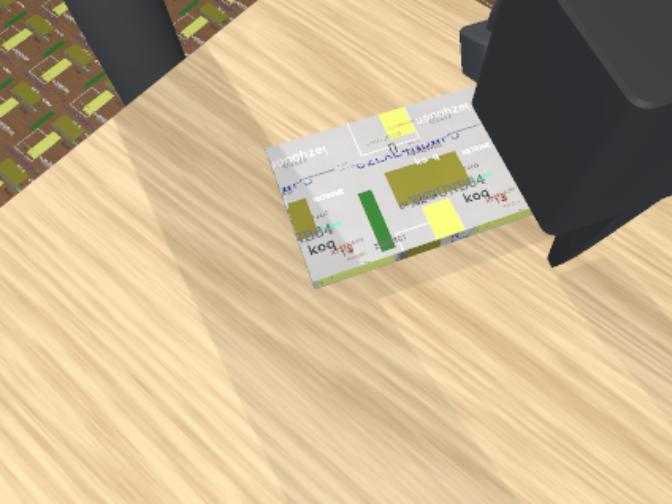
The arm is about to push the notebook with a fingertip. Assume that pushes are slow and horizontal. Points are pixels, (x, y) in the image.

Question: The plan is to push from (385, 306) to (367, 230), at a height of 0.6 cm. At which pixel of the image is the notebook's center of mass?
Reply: (402, 179)

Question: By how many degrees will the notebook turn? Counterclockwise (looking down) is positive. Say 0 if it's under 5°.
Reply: -10
